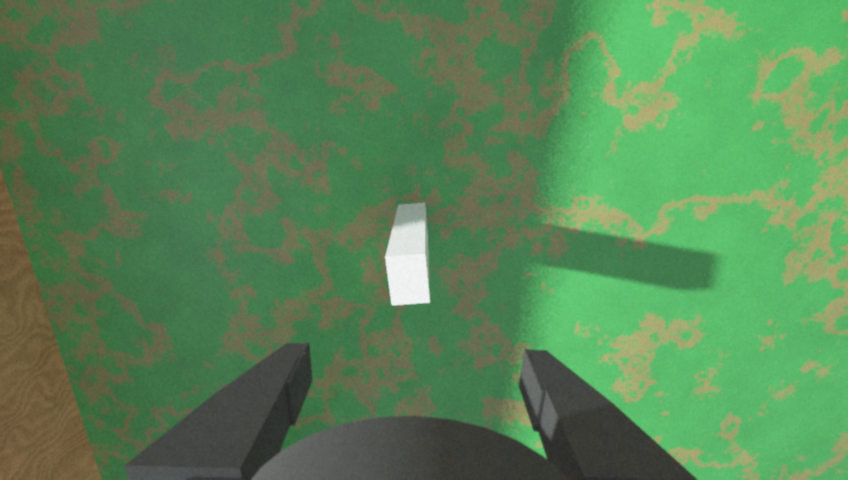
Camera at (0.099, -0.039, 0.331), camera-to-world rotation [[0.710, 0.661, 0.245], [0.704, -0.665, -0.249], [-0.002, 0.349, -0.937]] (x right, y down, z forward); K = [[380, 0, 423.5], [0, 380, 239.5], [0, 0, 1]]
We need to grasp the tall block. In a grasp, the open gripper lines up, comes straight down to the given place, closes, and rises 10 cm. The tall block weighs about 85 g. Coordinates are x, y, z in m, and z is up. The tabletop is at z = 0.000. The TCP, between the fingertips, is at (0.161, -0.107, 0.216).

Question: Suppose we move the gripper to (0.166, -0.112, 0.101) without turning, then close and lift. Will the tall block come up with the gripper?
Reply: Yes
